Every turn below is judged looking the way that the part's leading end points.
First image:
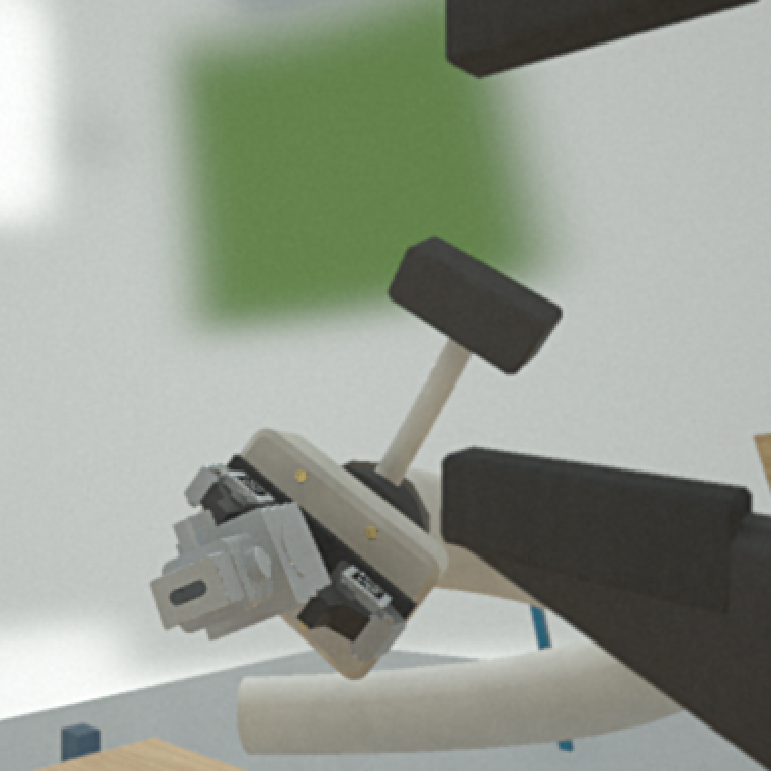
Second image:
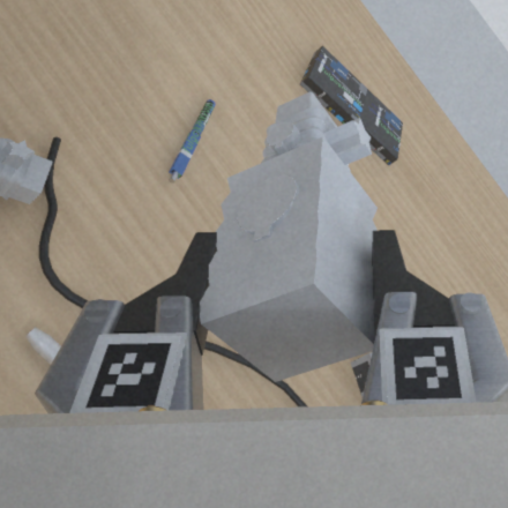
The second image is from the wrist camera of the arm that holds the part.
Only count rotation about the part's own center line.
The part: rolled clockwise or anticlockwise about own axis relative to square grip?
Anticlockwise

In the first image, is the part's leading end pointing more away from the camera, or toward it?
Toward

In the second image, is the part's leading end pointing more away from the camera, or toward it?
Away
